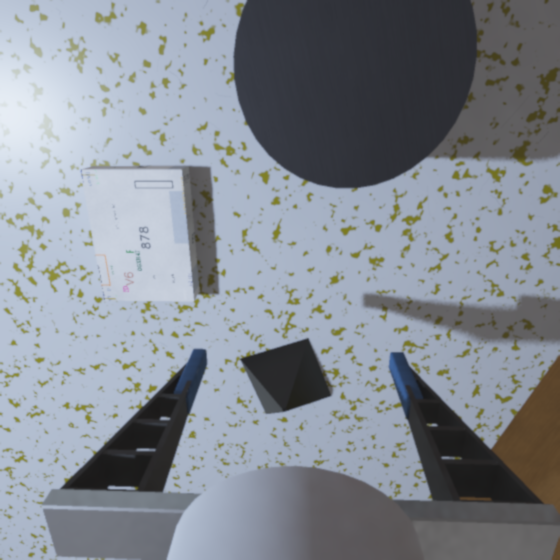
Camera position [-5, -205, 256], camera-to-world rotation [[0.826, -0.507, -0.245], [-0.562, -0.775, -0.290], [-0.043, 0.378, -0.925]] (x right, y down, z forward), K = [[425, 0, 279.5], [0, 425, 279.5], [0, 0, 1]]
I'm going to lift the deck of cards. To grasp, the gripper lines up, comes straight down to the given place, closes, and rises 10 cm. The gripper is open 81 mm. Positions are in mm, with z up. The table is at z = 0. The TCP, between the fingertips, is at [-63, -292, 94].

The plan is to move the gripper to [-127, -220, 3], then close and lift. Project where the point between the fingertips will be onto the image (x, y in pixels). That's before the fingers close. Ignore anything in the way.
[150, 244]

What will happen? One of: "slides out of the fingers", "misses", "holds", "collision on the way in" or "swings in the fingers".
holds

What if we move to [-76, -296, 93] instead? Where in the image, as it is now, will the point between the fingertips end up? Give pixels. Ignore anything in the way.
[279, 377]

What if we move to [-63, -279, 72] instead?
[283, 314]
